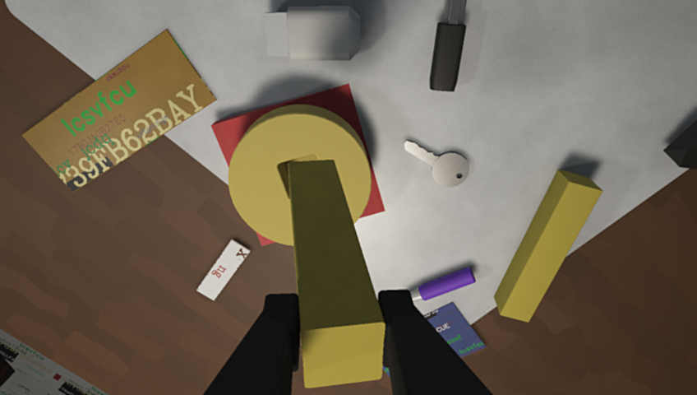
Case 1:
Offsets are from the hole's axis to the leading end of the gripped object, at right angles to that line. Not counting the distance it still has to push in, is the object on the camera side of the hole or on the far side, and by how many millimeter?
On the camera side, 20.2 mm.
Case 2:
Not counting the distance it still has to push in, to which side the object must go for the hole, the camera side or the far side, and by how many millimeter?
To the far side, 20.2 mm.
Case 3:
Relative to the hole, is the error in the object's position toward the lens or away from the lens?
Toward the lens
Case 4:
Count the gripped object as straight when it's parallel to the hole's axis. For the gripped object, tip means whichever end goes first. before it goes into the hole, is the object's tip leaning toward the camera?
yes
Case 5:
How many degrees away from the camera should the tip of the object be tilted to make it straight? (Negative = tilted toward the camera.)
5°
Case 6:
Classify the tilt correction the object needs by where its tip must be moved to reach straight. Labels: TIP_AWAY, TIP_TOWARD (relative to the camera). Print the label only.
TIP_AWAY
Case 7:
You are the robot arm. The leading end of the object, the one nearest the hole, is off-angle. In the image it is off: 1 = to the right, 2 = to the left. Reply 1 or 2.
2
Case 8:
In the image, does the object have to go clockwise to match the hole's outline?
No.
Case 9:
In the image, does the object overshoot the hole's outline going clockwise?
Yes.
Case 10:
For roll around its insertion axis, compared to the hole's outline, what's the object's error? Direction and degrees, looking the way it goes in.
Clockwise 16°
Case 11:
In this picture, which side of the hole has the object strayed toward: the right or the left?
It has strayed toward the right.
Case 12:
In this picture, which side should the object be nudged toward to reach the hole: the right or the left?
It should be nudged toward the left.
